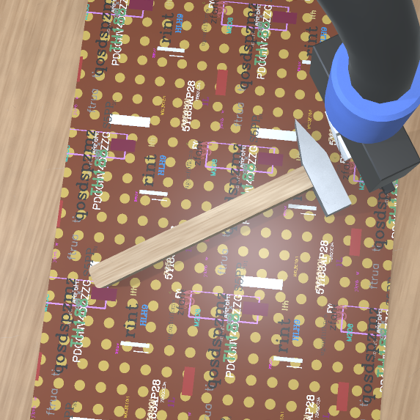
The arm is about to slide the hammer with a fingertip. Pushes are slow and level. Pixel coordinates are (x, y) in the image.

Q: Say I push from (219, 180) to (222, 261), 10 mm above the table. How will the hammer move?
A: It slides, and turns counterclockwise by about 30° (seen from above).

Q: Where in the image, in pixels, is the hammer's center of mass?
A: (305, 181)
